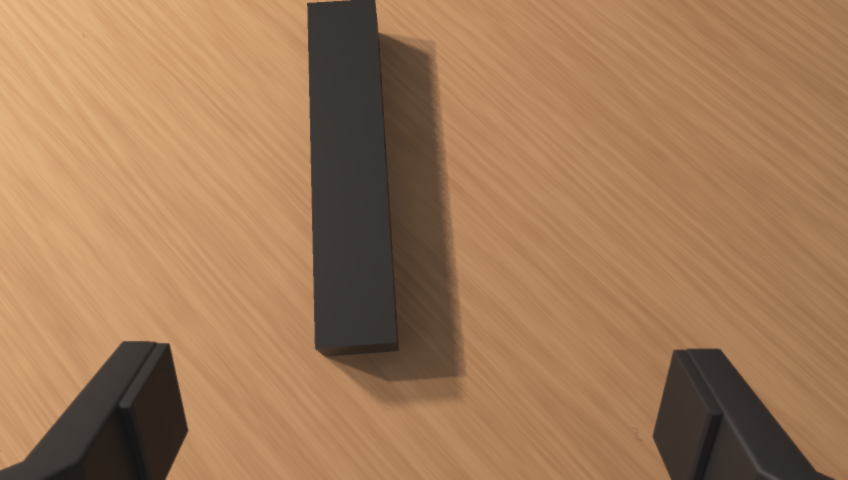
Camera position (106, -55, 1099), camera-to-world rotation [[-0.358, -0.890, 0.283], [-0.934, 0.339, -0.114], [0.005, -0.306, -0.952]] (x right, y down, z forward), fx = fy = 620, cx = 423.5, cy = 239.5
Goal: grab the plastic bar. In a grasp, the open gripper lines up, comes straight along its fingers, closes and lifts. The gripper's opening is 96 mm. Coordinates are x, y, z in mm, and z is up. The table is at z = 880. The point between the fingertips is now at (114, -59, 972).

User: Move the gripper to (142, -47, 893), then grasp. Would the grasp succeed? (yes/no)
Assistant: yes

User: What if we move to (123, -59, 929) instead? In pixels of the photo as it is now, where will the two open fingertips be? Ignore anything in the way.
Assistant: (230, 368) and (587, 372)

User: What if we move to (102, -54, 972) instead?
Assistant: (172, 455) and (669, 462)

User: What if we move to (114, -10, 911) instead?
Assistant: (92, 467) and (430, 471)

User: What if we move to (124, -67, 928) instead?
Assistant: (261, 354) and (614, 358)

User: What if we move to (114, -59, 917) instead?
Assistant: (251, 402) and (589, 407)

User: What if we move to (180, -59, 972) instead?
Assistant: (109, 113) and (528, 119)
